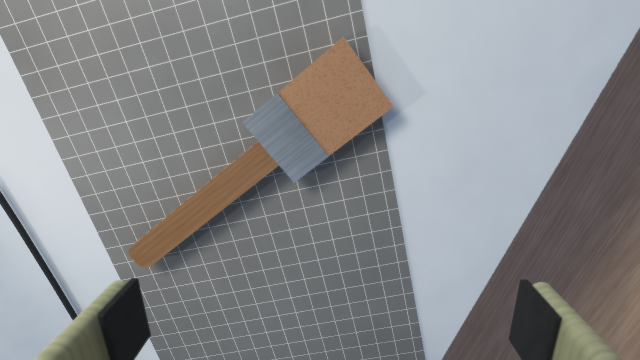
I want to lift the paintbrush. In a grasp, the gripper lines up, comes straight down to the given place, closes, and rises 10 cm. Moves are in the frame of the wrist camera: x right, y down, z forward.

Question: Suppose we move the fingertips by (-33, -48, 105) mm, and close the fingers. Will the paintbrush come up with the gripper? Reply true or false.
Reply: true

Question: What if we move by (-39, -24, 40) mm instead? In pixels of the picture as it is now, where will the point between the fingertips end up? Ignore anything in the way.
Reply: (228, 213)
